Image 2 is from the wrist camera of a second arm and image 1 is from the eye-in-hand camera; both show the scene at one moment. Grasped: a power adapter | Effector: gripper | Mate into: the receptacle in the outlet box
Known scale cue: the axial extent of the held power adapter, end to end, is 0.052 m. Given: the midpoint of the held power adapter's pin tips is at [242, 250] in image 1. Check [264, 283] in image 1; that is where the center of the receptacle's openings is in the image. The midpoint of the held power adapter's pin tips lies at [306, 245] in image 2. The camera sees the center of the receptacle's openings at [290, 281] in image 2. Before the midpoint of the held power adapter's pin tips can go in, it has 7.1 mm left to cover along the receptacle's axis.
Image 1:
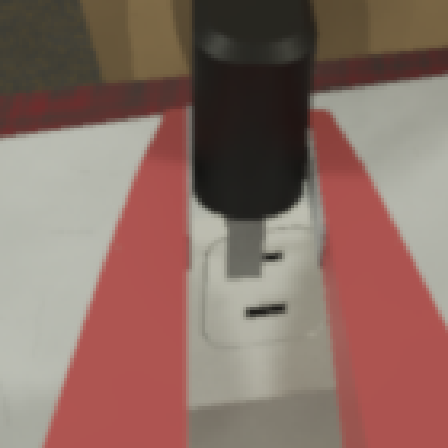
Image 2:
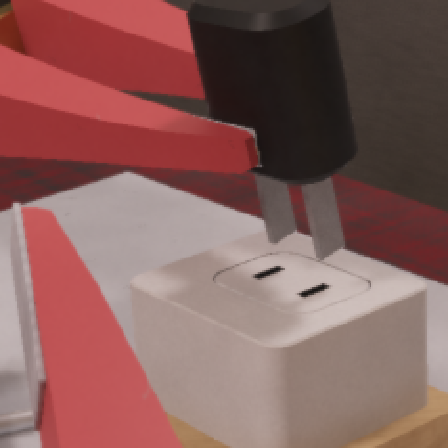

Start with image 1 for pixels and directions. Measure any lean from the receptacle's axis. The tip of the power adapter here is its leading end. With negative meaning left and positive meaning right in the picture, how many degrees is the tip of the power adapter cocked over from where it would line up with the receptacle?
-11°
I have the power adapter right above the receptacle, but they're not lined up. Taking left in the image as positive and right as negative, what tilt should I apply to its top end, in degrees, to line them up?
11°
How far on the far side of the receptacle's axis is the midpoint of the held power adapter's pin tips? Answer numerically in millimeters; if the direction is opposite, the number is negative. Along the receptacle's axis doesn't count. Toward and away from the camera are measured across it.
2.1
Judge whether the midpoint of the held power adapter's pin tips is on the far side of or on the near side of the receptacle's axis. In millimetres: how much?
2.1 mm to the far side
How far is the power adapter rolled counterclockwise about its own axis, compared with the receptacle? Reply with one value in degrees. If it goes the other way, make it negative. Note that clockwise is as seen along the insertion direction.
2
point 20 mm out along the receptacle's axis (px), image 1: [246, 201]
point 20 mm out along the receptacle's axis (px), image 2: [287, 184]
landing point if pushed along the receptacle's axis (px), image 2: [307, 279]
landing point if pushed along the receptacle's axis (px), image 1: [248, 279]
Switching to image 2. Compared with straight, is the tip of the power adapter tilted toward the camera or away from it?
The tip is tilted 7° away from the camera.
